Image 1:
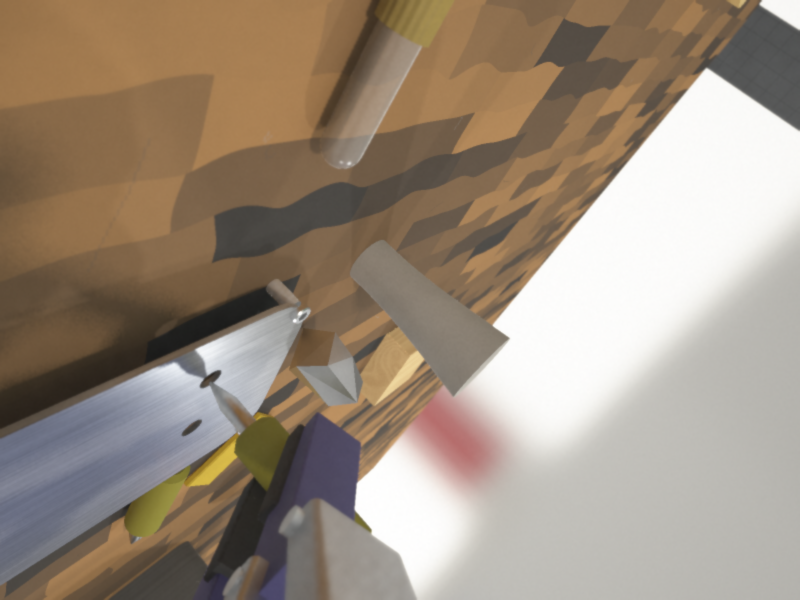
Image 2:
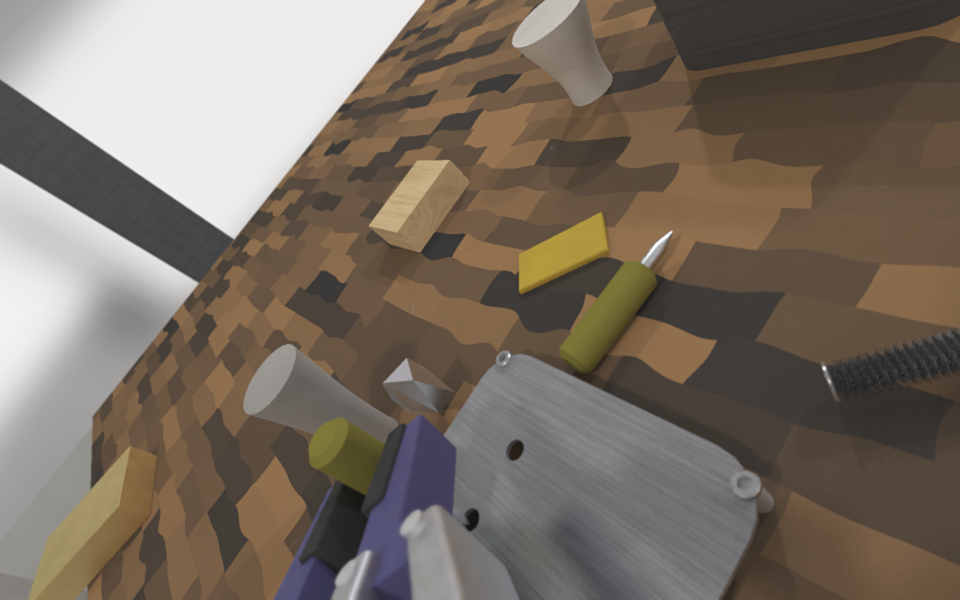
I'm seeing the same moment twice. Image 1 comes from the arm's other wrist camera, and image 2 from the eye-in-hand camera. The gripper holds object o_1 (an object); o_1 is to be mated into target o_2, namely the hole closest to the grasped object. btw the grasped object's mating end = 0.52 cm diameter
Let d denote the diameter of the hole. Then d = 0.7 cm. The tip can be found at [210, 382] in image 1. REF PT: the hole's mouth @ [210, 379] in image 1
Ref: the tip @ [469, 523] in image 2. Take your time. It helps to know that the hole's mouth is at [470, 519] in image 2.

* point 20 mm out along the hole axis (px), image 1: [257, 433]
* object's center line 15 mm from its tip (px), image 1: [245, 424]
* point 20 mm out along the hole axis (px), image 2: [427, 499]
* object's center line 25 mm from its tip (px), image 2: [414, 491]
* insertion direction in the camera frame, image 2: [0.60, 0.54, 0.59]
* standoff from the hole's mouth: 1.1 mm
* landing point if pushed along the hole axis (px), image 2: [471, 524]
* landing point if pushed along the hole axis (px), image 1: [207, 379]
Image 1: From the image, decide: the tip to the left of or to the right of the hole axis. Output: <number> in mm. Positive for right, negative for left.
-0.6
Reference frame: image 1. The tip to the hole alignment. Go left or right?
right
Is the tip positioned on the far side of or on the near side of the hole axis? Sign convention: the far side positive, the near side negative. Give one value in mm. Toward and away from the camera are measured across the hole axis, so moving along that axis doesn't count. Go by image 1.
-1.3
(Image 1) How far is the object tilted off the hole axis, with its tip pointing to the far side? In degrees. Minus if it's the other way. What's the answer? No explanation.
-3
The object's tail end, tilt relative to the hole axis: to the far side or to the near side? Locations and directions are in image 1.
far side
